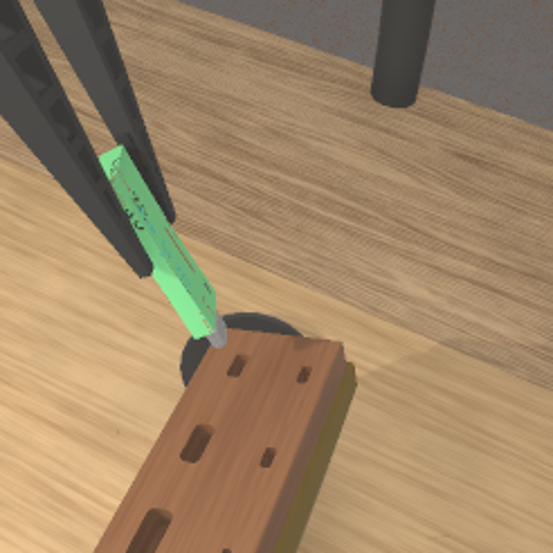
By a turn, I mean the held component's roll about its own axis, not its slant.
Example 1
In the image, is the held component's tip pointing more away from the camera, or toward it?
Away
